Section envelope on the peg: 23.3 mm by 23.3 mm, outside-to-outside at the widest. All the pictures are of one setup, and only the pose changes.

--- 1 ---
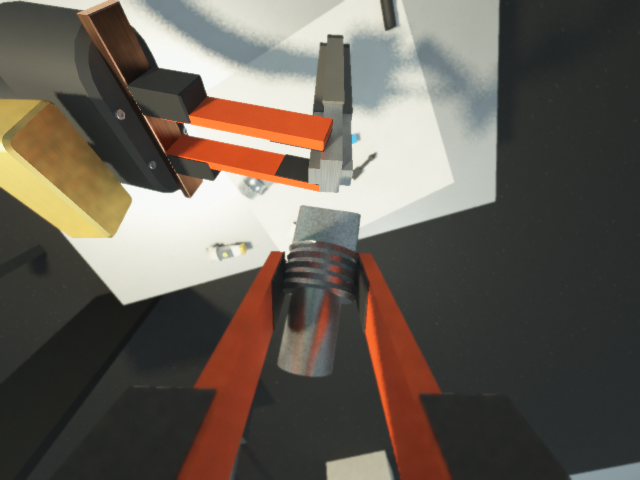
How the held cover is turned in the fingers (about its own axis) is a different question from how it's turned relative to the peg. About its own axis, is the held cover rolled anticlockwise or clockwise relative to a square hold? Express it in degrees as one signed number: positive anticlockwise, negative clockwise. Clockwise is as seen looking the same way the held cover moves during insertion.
1
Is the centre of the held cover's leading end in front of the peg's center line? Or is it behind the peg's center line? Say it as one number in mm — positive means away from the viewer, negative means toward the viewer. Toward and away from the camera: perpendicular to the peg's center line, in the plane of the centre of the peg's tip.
1.9
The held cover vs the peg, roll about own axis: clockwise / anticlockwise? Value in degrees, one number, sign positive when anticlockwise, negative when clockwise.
1

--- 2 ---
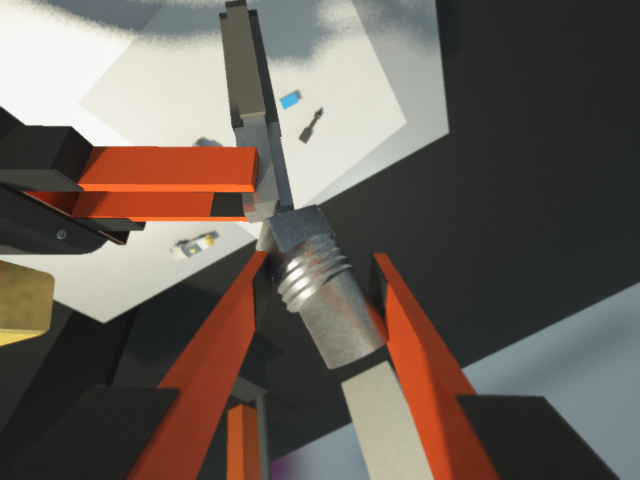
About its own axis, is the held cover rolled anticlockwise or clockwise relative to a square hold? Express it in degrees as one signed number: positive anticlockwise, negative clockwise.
-22
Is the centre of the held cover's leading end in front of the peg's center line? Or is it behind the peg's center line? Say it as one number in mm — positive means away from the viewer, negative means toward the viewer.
1.4
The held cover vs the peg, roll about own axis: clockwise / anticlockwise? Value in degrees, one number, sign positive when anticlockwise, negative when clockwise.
-21

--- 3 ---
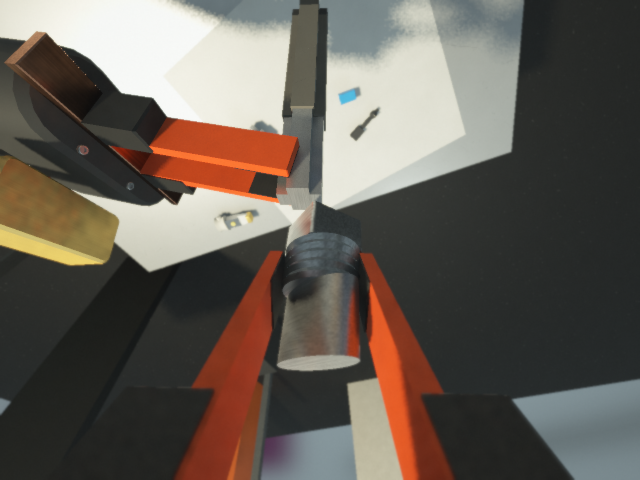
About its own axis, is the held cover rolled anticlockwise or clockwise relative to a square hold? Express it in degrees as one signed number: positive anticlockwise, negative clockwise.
-30
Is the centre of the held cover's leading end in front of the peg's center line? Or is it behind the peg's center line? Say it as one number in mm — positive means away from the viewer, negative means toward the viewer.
-1.4
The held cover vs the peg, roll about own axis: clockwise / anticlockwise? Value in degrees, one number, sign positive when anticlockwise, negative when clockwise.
-33

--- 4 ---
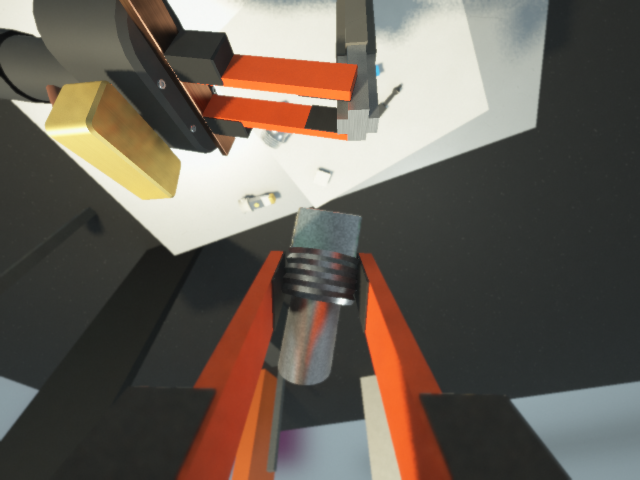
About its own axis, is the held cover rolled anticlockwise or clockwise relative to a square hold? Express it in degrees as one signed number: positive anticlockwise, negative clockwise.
3
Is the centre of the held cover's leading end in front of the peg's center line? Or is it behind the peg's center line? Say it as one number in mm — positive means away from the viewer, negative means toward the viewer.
-4.9
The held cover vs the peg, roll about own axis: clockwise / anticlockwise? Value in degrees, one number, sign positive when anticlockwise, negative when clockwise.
-3

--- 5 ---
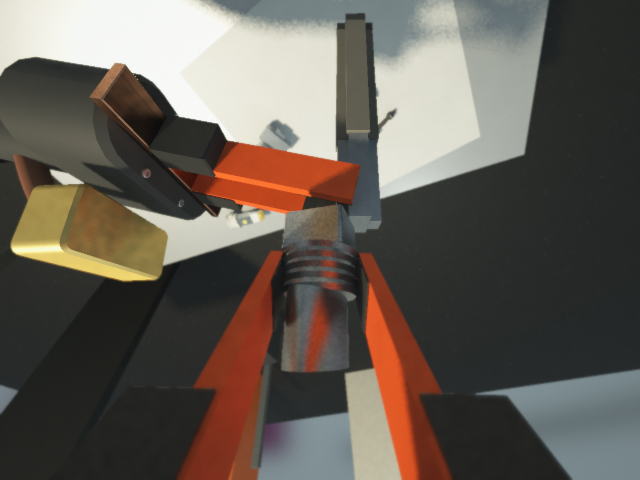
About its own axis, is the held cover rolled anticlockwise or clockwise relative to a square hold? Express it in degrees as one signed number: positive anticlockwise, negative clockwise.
20
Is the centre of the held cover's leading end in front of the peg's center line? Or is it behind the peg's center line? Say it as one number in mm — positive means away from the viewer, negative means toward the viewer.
-15.3
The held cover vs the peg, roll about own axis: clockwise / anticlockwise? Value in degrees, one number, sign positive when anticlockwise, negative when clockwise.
18

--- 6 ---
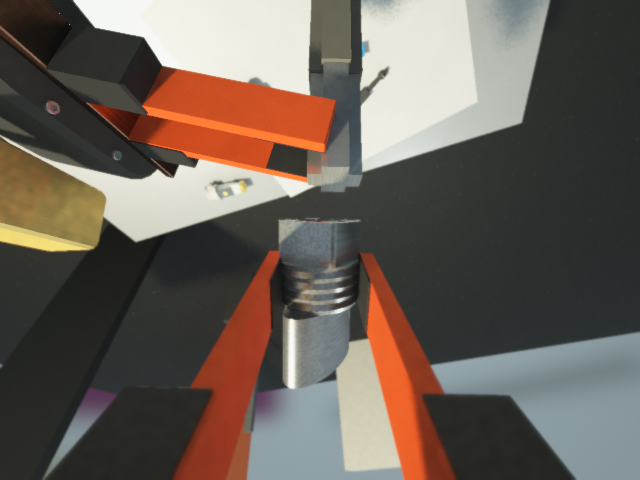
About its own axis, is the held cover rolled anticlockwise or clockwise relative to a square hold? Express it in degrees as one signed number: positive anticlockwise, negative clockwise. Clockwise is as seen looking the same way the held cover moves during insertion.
30
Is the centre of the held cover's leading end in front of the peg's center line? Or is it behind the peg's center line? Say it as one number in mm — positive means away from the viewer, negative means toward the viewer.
5.1
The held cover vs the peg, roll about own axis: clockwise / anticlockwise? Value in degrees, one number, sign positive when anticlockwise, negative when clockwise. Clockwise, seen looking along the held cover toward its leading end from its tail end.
30
